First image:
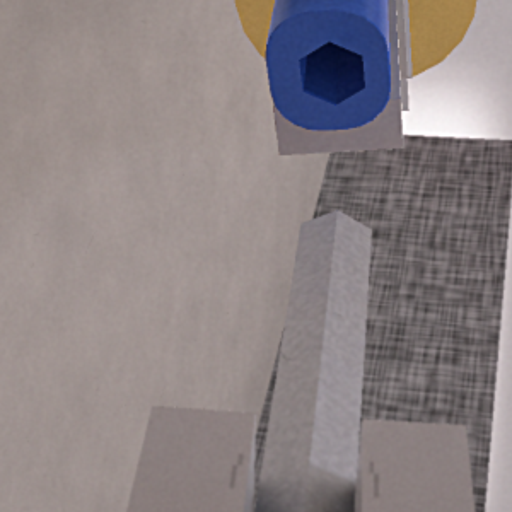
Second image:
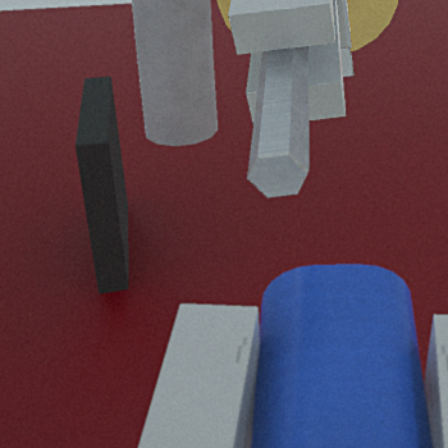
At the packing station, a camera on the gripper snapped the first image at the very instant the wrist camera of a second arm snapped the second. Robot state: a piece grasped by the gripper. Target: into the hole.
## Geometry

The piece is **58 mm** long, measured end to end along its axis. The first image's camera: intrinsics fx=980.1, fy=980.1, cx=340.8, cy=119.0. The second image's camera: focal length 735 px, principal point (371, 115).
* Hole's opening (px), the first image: (332, 74)
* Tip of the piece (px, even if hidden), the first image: (335, 240)
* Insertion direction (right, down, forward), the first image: [0.02, -0.52, 0.85]
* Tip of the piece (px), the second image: (277, 176)
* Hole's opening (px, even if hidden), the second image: (335, 308)
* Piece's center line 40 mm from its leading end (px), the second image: (284, 57)
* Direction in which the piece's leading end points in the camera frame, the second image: [0.07, 0.52, -0.85]
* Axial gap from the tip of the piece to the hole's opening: 26 mm
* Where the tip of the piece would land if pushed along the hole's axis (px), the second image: (270, 307)
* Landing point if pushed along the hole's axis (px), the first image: (340, 124)
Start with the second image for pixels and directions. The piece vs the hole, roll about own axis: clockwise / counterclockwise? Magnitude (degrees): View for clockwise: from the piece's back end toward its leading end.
Clockwise, 8.6 degrees
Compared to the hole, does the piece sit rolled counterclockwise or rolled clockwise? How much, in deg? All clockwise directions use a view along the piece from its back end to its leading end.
Clockwise, 8.6 degrees
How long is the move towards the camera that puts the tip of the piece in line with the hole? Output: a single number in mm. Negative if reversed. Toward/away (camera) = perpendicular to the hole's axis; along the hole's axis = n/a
0
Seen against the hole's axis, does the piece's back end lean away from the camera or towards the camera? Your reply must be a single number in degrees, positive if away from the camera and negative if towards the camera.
2.3
